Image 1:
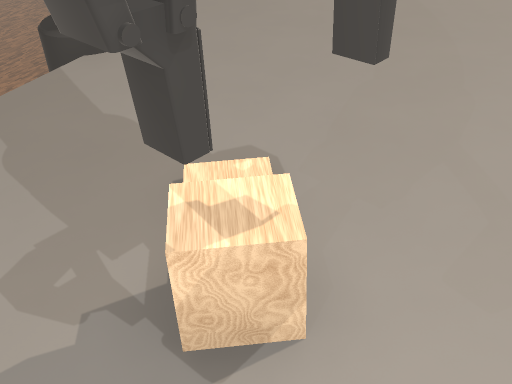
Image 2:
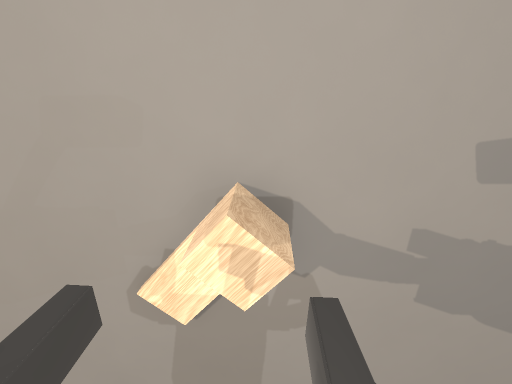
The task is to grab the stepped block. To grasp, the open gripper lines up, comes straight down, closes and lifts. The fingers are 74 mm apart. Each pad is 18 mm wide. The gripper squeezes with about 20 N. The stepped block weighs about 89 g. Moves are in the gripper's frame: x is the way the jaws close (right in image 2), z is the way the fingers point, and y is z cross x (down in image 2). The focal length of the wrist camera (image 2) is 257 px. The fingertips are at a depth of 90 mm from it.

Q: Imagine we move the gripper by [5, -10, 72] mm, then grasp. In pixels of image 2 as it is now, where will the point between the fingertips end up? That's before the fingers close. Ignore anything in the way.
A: [238, 201]

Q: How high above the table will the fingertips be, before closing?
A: 30 mm

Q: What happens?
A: It slips out as the fingers close.

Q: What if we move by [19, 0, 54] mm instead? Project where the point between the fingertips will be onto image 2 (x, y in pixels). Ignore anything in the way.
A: [259, 233]

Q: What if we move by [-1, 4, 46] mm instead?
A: [221, 246]
